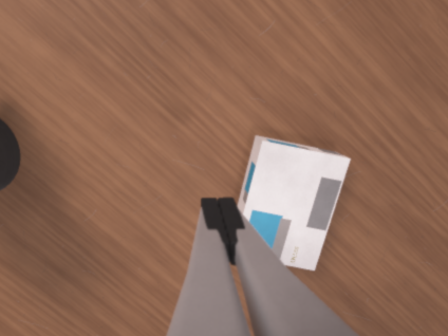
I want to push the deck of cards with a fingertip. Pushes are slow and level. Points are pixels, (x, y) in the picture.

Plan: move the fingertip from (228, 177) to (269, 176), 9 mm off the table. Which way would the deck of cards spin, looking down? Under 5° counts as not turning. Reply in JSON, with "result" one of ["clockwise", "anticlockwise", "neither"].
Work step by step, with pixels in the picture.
In the picture, it goes mostly right.
The center of mass is at (284, 202).
The push's line passes above the center of mass.
Pushing right, above the center of mass, turns it clockwise.
Answer: {"result": "clockwise"}
